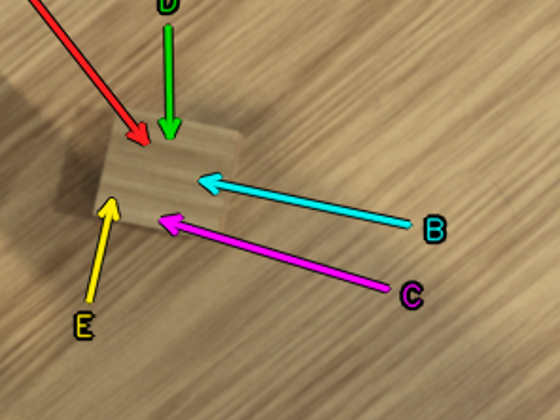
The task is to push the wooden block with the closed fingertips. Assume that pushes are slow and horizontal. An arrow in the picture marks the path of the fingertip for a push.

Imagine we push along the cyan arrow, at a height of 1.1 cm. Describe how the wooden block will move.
It slides along with almost no turn.

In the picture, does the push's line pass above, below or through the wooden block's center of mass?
Through it

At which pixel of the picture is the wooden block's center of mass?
[170, 175]

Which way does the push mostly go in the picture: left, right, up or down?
left
